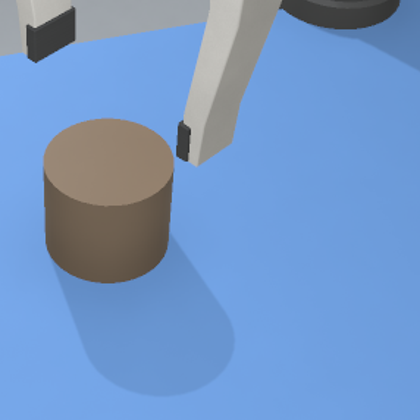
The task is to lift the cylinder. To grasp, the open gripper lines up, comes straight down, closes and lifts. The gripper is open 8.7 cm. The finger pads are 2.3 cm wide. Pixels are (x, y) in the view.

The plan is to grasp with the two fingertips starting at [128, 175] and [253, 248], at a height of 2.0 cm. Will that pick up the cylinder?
No
